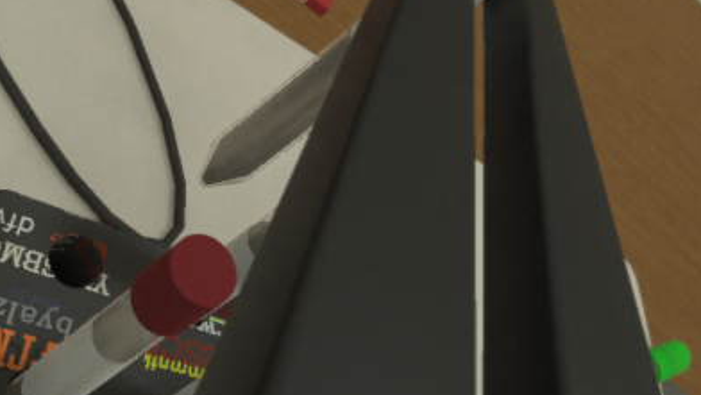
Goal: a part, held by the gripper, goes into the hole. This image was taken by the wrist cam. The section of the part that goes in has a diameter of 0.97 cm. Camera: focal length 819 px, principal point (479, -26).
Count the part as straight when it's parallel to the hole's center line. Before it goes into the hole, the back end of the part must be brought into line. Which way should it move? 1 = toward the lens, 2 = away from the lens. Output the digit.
1

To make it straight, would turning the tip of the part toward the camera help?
No

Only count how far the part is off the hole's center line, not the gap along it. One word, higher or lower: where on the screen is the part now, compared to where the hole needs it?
lower
